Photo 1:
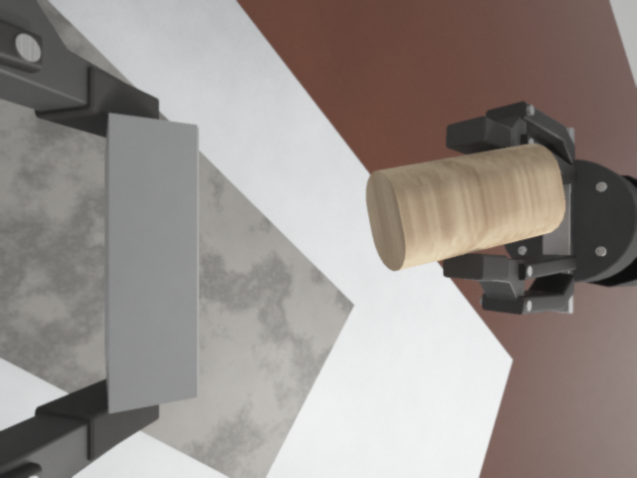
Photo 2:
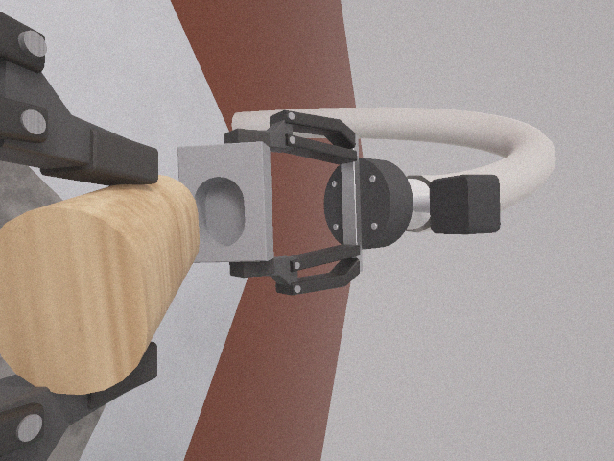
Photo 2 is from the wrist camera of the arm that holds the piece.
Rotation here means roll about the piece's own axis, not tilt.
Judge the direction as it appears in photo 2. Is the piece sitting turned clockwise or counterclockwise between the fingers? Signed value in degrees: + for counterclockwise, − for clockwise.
1
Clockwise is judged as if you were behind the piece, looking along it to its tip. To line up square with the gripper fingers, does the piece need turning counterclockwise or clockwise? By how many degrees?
1° clockwise
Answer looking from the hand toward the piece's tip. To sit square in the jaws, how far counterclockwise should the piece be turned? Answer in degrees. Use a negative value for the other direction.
-1
